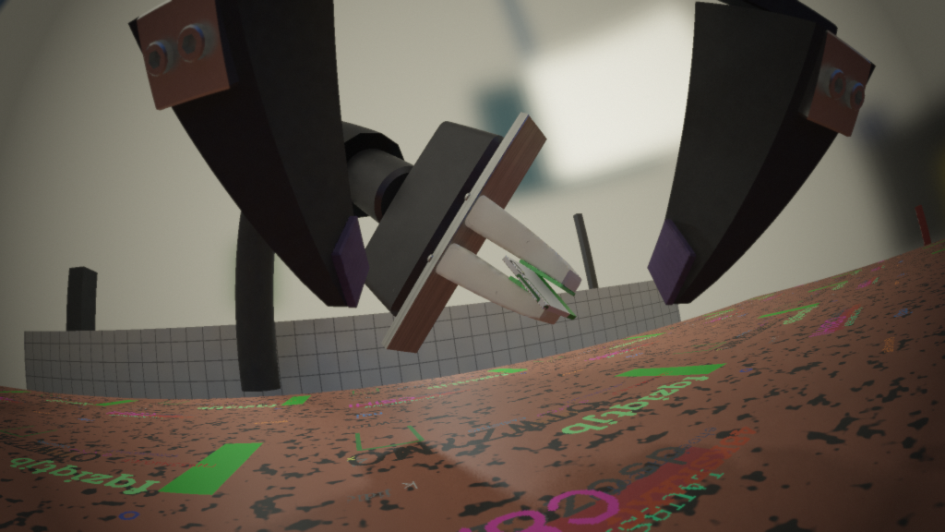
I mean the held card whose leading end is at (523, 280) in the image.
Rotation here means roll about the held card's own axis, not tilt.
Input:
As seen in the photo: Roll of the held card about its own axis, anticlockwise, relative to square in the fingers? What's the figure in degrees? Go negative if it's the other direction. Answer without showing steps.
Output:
-15.2
